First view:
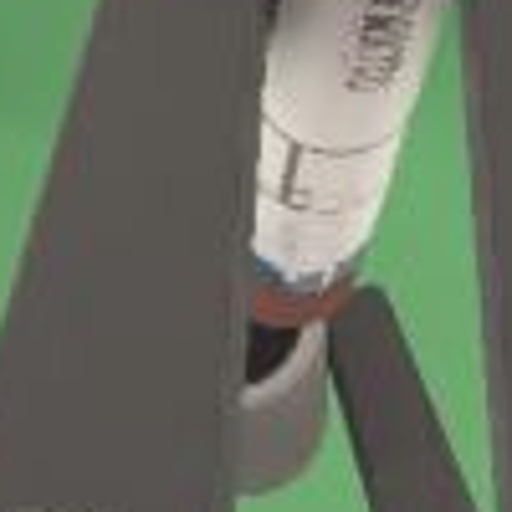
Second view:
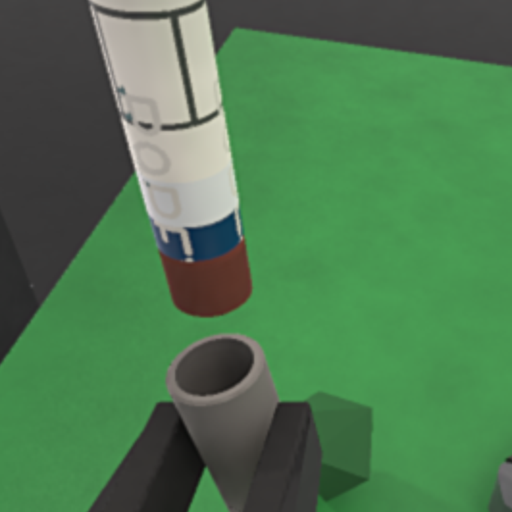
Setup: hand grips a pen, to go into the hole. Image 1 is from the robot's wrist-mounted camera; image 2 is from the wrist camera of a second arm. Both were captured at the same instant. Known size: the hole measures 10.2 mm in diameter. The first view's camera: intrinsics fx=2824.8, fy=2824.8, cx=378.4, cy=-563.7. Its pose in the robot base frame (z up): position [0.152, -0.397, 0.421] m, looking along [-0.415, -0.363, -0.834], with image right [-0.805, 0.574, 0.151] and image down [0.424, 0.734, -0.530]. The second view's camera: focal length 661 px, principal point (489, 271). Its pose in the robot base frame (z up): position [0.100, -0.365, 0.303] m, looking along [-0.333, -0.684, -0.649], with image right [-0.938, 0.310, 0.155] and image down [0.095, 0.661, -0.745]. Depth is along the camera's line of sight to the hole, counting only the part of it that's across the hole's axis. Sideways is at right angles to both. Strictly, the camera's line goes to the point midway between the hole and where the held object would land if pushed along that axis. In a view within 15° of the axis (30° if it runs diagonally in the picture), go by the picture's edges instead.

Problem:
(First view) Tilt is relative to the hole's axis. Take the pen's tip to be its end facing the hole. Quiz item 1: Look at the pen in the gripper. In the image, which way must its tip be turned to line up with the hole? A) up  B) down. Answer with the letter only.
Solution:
A
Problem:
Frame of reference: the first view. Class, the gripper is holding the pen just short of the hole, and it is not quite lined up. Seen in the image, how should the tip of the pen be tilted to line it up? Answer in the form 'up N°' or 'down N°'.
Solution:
up 3°
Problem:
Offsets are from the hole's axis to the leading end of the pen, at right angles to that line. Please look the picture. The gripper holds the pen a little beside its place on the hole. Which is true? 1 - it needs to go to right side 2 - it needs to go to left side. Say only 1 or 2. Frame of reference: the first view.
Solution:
2
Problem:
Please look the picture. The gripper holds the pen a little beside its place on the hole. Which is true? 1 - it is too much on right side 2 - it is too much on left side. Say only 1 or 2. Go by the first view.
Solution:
1
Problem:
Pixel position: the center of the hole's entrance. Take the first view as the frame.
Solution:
(228, 311)
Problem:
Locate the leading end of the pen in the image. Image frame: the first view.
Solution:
(286, 260)
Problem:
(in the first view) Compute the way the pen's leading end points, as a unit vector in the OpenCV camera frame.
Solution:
[-0.10, 0.53, 0.84]
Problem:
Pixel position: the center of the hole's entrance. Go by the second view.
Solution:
(215, 365)
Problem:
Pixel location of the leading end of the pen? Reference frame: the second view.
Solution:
(214, 297)
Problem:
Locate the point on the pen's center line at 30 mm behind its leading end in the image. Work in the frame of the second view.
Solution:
(160, 52)
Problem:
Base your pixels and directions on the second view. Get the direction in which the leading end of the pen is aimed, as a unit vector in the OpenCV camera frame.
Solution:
[-0.11, 0.76, 0.64]
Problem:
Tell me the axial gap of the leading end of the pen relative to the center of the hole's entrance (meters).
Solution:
0.014 m
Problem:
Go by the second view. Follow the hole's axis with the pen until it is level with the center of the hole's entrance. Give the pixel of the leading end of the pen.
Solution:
(242, 372)
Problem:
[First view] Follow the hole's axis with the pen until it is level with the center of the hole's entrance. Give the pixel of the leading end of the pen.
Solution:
(291, 311)
